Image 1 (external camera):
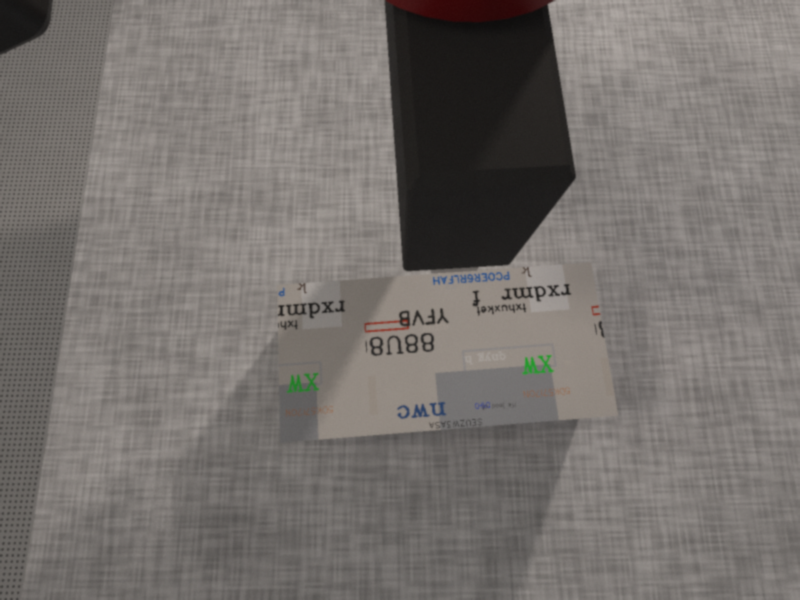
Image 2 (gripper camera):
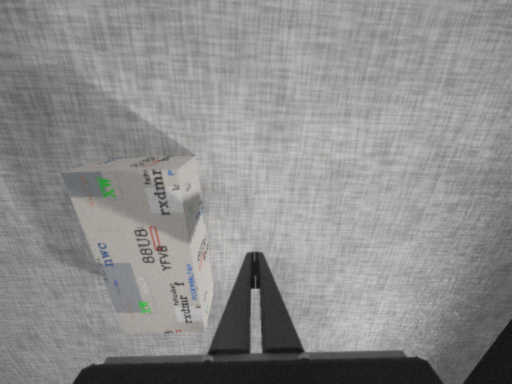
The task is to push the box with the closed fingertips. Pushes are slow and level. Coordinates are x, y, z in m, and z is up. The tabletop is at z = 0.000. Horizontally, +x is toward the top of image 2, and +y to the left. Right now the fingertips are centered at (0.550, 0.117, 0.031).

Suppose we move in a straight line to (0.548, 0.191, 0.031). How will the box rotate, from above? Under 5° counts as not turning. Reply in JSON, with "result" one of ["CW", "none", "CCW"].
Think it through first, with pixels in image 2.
The push goes from (254, 255) to (150, 258).
In image 2, it goes mostly left.
The center of mass is at (159, 248). Projected to the push's height, it's at (152, 258).
The push's line passes through the center of mass.
Pushing left, through the center of mass, slides it with almost no turn.
Answer: {"result": "none"}
